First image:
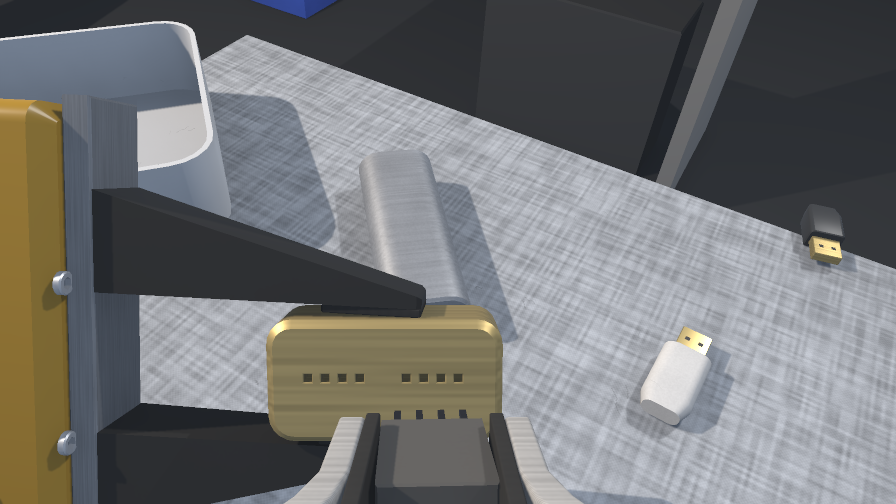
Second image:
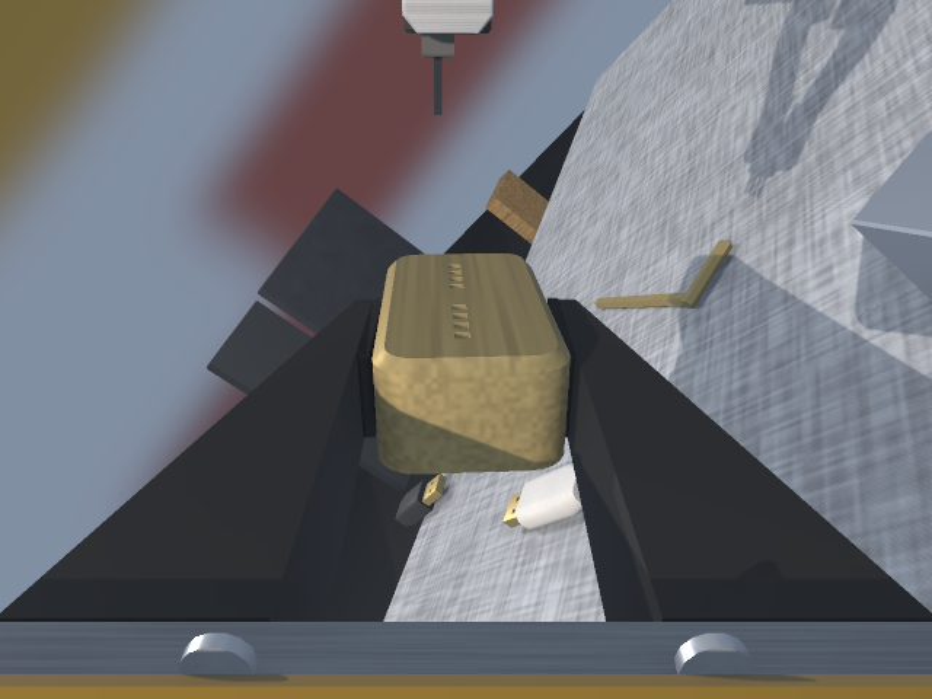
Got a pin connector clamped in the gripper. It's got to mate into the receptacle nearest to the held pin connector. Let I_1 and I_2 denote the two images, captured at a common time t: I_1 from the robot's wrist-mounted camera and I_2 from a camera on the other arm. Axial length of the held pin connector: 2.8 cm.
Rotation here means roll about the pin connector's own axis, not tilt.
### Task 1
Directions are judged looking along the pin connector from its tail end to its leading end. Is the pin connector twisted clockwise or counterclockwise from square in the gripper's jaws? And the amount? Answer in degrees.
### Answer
0 deg
